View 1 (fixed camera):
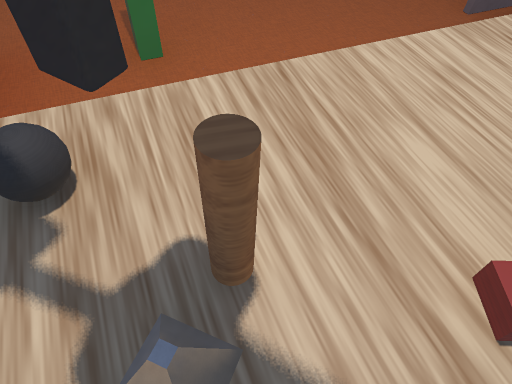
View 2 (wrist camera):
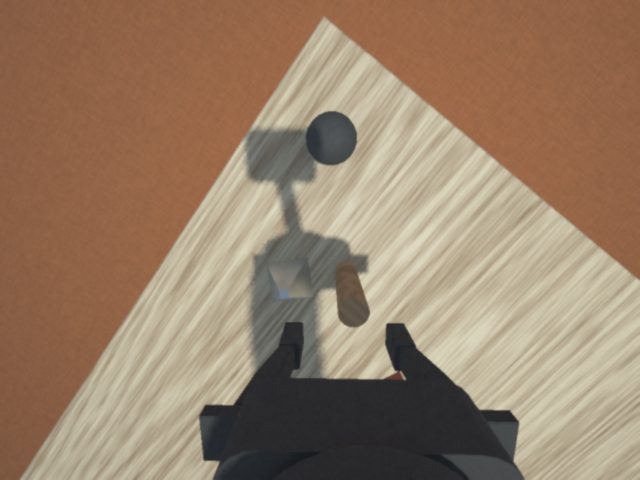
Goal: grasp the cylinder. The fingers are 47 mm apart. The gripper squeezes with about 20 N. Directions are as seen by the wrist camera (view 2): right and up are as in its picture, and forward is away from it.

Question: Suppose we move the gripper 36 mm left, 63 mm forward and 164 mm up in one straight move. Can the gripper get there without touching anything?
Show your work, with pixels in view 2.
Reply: Path of the gripper's tip: (344, 334) to (293, 104)
Height above the table: 141 mm to 49 mm
Nothing is in the way.
Answer: Yes
